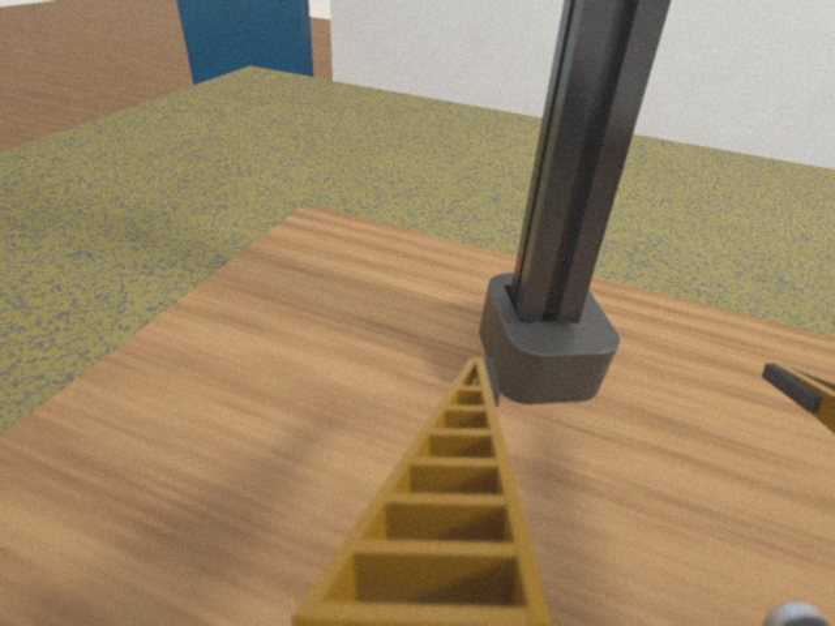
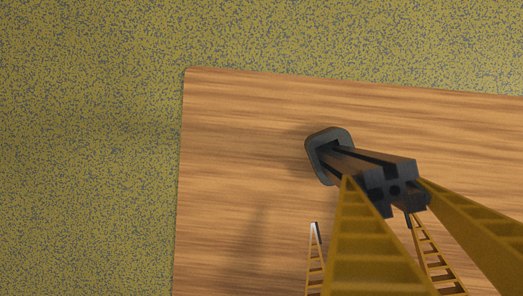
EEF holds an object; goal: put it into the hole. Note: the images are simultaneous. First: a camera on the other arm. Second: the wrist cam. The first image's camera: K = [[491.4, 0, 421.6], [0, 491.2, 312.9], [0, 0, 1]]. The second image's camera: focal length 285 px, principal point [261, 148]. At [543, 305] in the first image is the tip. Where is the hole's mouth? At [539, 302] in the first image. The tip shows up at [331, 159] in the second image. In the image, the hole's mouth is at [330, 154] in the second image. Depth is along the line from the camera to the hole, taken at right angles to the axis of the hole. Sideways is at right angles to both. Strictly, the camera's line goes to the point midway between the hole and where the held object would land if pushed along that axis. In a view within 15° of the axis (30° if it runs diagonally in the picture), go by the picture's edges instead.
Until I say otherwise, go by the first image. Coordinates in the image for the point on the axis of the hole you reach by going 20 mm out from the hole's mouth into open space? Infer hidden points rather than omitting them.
[553, 254]
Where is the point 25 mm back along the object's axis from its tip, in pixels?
[558, 239]
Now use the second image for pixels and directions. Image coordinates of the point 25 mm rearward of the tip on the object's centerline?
[337, 162]
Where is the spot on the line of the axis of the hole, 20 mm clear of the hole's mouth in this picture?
[335, 158]
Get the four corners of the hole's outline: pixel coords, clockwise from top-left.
[313, 148], [337, 138], [346, 161], [322, 170]
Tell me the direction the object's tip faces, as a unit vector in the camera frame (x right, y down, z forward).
[0.07, -0.05, 1.00]
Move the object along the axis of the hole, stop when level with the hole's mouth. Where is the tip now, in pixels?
[331, 158]
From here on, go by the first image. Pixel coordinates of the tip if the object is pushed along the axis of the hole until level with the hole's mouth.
[542, 308]
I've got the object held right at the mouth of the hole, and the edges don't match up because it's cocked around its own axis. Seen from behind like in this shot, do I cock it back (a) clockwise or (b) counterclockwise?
b
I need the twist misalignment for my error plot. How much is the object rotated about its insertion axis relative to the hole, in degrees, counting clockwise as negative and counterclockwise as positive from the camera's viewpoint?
-9°
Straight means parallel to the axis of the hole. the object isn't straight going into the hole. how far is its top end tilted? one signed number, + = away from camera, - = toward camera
+5°
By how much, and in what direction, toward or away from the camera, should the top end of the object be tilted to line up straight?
5° toward the camera
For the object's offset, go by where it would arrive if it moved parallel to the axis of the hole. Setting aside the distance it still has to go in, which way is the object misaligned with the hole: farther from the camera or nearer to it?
Nearer
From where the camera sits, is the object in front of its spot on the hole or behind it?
in front
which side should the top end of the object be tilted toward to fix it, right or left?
right
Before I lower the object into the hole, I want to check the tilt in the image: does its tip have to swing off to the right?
No
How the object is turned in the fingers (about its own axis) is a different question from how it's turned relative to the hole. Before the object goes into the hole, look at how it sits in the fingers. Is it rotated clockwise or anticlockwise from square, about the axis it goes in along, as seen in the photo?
It's rotated anticlockwise from square.
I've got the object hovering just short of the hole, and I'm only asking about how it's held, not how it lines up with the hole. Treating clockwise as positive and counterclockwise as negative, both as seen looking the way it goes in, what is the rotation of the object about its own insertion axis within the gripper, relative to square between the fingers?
-14°
